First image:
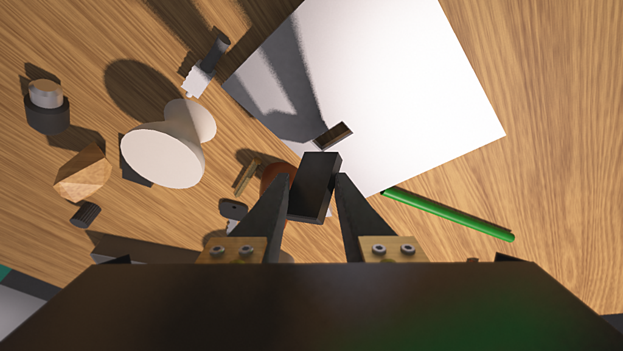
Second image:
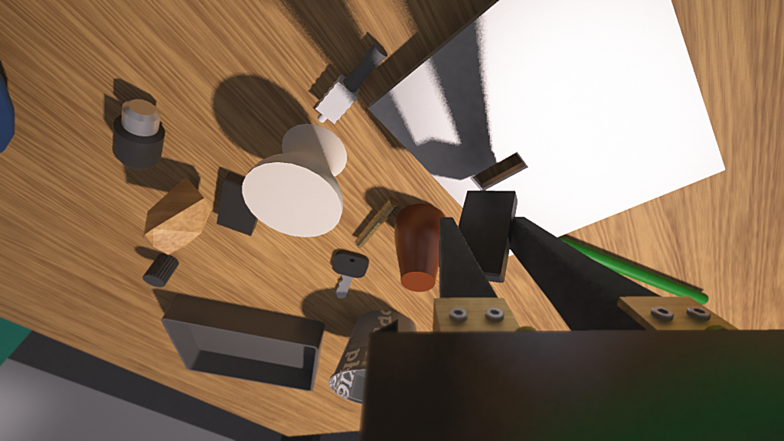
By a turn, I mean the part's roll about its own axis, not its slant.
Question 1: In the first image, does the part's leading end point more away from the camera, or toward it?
away
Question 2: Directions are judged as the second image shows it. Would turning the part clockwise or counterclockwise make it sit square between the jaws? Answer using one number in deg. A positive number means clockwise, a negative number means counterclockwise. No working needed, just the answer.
+24
